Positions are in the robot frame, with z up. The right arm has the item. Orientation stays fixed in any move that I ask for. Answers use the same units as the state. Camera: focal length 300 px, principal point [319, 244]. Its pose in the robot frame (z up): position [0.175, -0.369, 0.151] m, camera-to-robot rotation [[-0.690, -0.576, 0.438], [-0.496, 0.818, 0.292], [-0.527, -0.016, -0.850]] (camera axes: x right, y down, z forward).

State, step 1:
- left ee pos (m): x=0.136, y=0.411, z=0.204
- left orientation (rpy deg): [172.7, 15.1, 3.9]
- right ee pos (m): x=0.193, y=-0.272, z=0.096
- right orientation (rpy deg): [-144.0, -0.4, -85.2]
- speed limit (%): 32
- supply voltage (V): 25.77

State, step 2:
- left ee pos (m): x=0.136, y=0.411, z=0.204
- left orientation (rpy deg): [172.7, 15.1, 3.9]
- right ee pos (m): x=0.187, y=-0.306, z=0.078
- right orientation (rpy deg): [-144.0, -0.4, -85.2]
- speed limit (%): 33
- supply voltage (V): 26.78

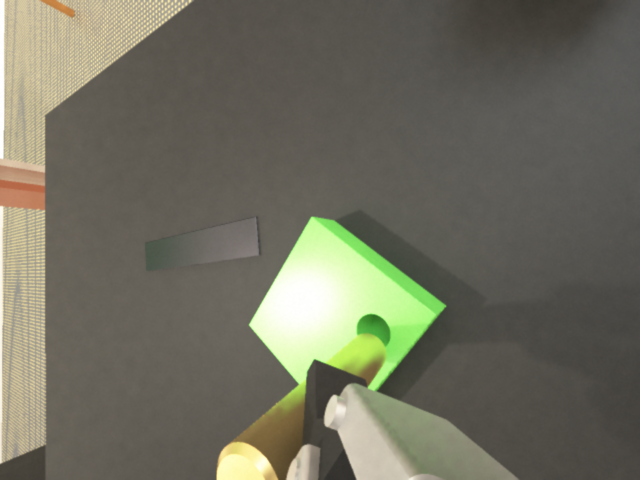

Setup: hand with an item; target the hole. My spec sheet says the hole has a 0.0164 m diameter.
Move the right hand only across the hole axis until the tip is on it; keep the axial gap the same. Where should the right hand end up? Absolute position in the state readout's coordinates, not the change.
x=0.192, y=-0.310, z=0.078
